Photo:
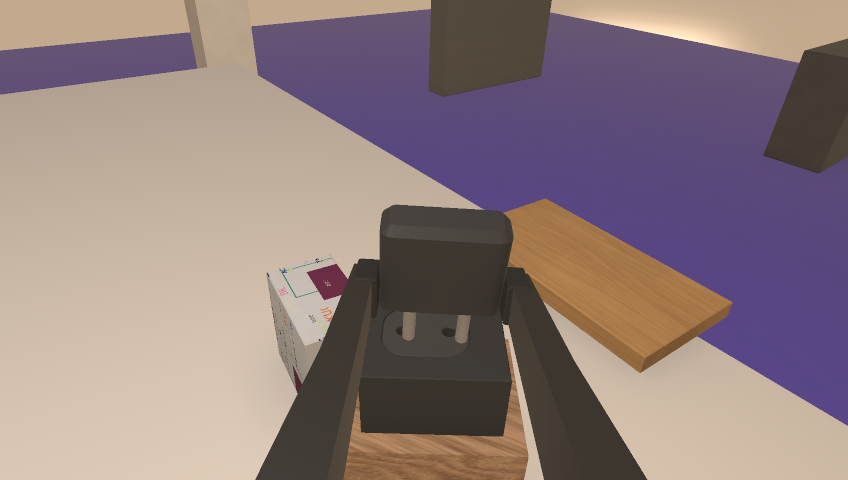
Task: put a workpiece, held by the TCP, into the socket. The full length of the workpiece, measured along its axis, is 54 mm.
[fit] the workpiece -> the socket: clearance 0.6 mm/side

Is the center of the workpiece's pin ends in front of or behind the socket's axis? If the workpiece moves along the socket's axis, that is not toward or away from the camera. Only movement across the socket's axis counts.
in front

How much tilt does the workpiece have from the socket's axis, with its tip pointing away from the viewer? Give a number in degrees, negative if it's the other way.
+6.3

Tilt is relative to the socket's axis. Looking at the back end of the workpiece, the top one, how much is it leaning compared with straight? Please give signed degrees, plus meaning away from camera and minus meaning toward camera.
-6.3°

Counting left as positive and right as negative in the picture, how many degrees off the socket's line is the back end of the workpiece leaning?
-2.1°

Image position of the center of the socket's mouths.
(425, 331)

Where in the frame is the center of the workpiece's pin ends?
(434, 338)

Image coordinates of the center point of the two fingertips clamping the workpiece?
(440, 281)

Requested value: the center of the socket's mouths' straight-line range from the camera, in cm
22.2 cm

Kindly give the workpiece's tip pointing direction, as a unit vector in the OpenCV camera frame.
[-0.06, 0.78, 0.62]

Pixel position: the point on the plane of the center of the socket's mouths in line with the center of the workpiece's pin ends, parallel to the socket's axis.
(433, 370)

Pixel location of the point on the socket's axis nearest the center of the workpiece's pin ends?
(427, 299)

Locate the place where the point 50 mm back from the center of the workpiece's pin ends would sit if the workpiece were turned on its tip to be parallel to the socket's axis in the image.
(440, 218)
